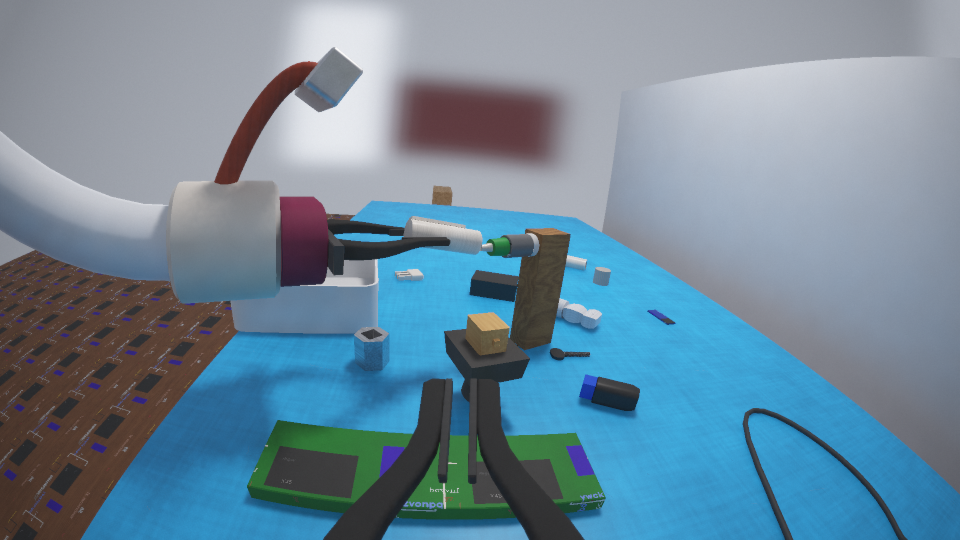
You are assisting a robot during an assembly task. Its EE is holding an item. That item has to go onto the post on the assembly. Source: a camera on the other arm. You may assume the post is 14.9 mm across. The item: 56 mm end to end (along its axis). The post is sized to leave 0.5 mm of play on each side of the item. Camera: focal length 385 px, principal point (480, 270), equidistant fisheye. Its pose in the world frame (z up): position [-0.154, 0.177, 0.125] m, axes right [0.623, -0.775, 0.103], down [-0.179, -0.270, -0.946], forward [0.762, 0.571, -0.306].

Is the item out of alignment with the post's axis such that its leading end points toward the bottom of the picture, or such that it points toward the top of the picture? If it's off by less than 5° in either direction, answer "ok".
down

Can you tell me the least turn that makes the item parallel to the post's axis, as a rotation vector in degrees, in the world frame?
[-3, -9, 7]

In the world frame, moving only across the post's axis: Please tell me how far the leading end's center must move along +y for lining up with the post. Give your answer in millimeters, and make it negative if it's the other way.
0.0

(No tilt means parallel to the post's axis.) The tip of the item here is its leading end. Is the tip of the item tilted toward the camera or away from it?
toward

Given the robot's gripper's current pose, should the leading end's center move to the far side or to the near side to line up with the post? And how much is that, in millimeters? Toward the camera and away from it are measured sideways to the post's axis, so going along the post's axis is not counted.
1.3 mm to the far side
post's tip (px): (480, 248)
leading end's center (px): (476, 242)
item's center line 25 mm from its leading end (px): (446, 238)
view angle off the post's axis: 56°
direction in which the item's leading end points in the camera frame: [0.86, 0.11, 0.50]
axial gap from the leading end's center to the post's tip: 4.5 mm
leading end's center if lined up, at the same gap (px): (475, 248)
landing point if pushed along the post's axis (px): (481, 242)
